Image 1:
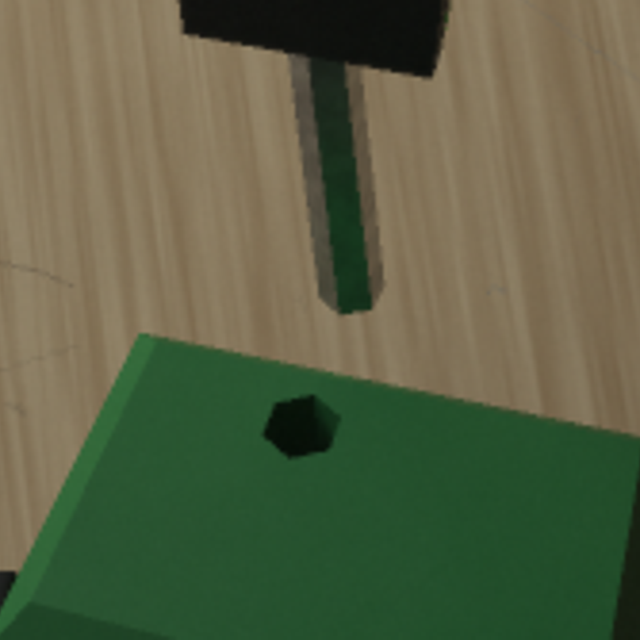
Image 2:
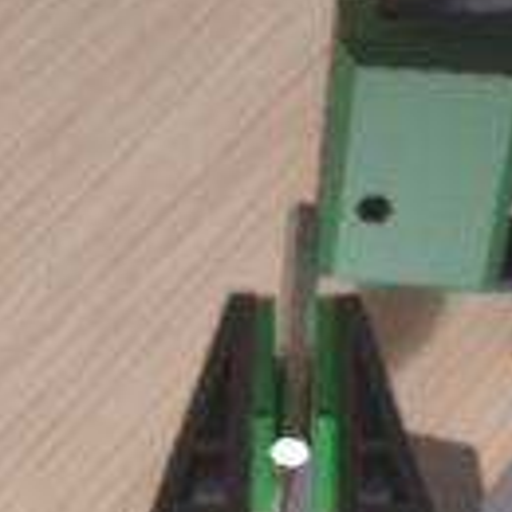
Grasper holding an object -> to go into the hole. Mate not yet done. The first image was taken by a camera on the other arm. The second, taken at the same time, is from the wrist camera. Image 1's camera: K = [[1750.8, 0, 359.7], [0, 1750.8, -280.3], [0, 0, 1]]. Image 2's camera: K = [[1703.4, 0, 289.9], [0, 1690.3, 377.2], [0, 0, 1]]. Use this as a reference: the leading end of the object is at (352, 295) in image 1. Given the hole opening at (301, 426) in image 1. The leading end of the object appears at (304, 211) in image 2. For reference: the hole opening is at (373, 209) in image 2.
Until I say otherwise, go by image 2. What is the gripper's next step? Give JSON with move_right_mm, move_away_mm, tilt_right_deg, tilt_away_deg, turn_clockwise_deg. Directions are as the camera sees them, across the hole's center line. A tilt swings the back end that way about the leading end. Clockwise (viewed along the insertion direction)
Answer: {"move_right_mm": 7.8, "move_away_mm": 1.5, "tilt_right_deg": 2, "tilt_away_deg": -4, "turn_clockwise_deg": -6}
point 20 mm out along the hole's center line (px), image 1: (285, 150)
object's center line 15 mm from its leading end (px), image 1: (327, 88)
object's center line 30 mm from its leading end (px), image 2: (292, 407)
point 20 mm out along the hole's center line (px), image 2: (378, 323)
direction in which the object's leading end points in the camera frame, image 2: [0.04, -0.72, 0.69]
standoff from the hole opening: 0.22 cm
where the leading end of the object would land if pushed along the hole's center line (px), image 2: (304, 200)
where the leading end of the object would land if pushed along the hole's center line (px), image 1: (353, 322)
